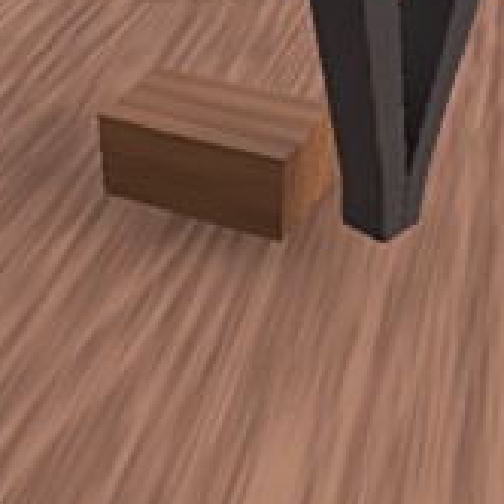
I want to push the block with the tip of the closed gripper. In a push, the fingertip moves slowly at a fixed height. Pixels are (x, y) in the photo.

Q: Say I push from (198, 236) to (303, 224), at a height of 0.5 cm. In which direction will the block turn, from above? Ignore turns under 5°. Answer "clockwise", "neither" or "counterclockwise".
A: counterclockwise
